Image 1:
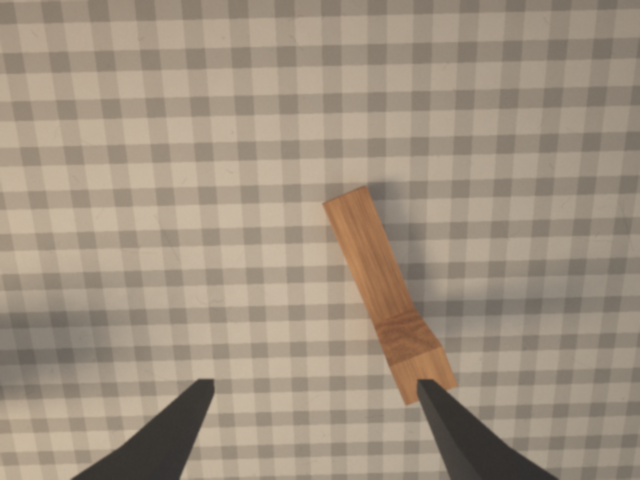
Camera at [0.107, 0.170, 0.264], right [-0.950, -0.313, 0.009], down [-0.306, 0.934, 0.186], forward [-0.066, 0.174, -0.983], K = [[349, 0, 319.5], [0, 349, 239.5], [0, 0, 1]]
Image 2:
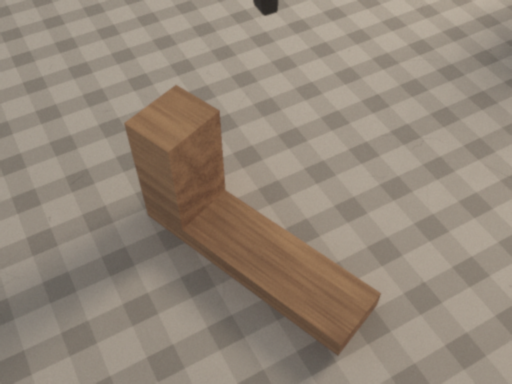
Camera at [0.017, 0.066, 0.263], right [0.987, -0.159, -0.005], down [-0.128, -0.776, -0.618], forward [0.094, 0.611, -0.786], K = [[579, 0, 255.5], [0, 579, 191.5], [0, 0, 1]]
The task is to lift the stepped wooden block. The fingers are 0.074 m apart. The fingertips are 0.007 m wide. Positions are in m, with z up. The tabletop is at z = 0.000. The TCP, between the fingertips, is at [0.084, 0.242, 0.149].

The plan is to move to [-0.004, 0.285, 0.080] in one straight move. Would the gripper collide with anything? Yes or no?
No

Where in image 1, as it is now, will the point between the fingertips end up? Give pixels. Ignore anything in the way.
[433, 419]

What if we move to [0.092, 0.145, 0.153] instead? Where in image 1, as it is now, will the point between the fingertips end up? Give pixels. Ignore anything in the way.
[390, 112]

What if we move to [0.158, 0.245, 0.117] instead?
[154, 301]

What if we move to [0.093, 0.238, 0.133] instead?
[296, 347]

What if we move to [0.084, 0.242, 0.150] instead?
[315, 387]

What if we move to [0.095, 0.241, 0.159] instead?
[284, 391]

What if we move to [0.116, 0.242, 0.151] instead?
[228, 364]
